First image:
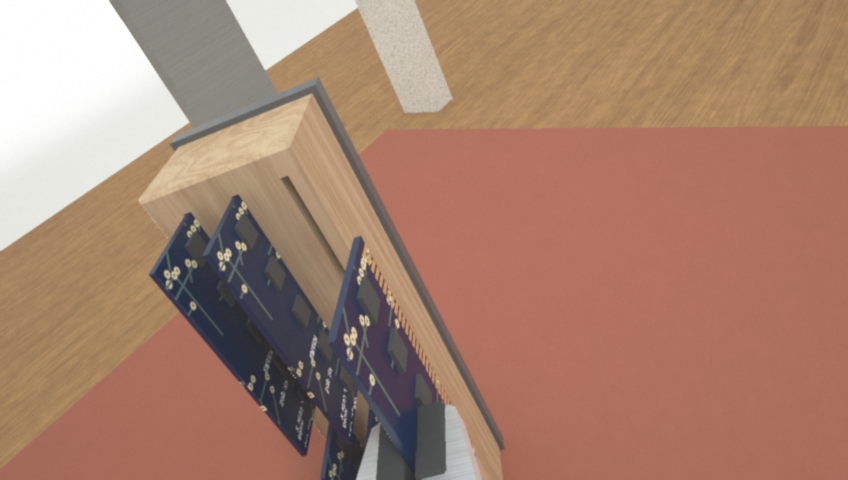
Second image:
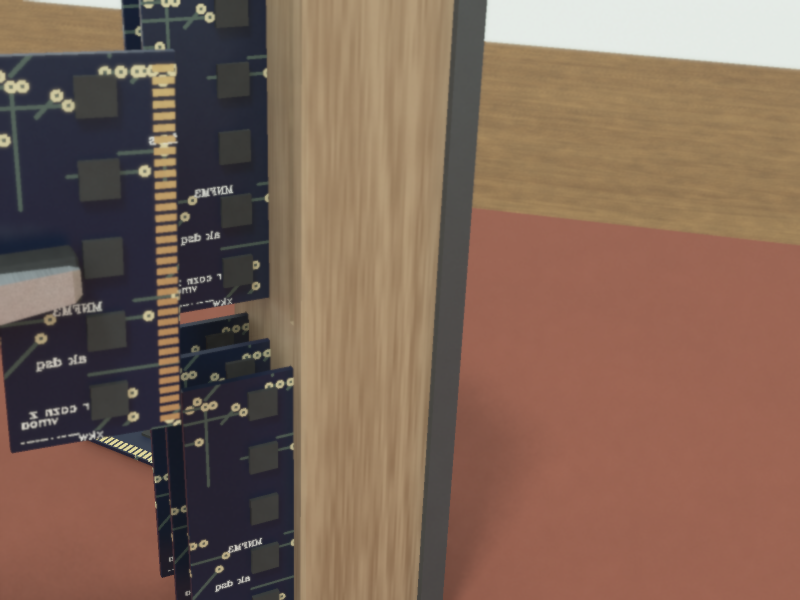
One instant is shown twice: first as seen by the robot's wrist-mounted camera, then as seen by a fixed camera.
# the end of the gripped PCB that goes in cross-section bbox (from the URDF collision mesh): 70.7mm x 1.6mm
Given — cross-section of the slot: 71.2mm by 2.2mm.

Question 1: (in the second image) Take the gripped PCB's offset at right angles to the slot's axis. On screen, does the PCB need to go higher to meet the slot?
Yes
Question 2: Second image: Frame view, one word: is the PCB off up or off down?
down
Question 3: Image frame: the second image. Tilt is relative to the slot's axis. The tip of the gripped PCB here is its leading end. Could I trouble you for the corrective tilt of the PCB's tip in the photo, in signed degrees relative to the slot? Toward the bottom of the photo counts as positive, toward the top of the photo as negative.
-2.5°
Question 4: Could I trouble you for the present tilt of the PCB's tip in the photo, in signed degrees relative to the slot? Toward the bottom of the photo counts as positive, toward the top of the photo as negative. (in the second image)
+2.5°
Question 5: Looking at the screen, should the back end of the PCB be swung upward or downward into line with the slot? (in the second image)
downward
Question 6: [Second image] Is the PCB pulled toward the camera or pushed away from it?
pulled
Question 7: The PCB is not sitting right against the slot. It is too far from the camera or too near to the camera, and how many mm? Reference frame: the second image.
Too near to the camera, by 16.2 mm.
